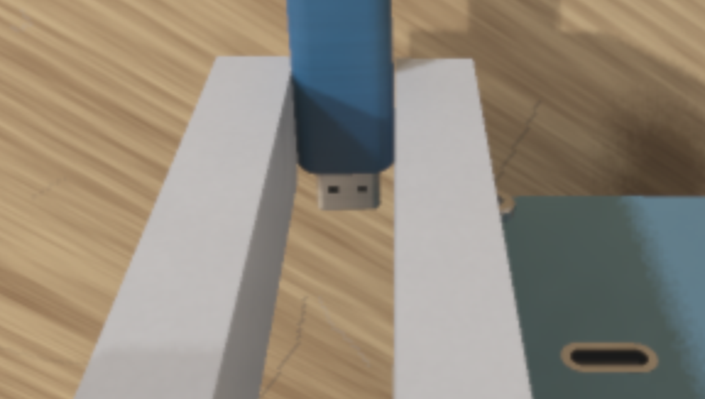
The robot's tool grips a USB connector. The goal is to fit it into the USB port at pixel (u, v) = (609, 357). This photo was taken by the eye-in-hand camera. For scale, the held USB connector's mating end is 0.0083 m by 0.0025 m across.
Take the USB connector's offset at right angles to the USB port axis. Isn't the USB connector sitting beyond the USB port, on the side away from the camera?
Yes

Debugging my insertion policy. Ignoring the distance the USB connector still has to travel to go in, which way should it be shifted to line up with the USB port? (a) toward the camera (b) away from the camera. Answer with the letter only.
a

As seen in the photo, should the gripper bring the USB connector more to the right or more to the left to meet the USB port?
It should bring it more to the right.

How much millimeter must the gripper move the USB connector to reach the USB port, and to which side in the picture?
31.3 mm to the right

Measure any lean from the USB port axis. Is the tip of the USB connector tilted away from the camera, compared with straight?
Yes

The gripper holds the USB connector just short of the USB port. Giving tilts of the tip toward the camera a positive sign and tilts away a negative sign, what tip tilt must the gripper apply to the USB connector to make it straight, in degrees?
+1.6°
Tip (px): (349, 205)
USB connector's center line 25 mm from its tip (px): (340, 29)
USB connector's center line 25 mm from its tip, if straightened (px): (348, 27)
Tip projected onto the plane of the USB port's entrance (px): (349, 224)
